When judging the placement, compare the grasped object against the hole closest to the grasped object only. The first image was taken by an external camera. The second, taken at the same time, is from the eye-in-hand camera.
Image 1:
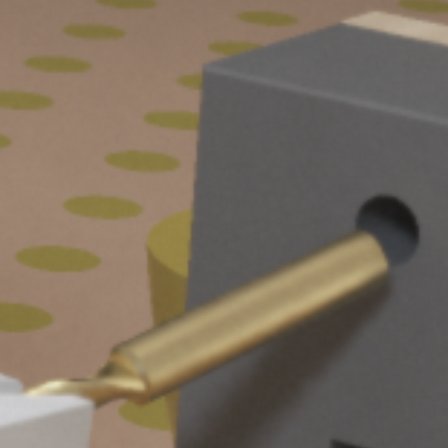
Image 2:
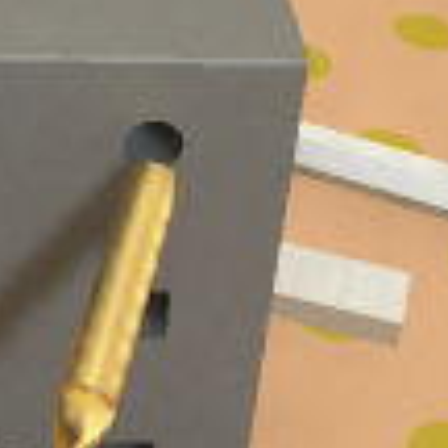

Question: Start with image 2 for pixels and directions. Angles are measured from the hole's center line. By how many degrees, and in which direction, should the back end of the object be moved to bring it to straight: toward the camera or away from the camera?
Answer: 11°, toward the camera
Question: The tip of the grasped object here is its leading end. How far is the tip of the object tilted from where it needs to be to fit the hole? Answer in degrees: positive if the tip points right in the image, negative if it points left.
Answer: +20°
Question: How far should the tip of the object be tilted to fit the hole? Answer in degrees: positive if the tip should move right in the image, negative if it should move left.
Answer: -20°
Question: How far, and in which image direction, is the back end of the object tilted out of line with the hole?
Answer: 20° to the left
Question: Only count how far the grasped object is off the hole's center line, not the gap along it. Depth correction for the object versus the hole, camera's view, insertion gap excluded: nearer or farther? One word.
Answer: nearer
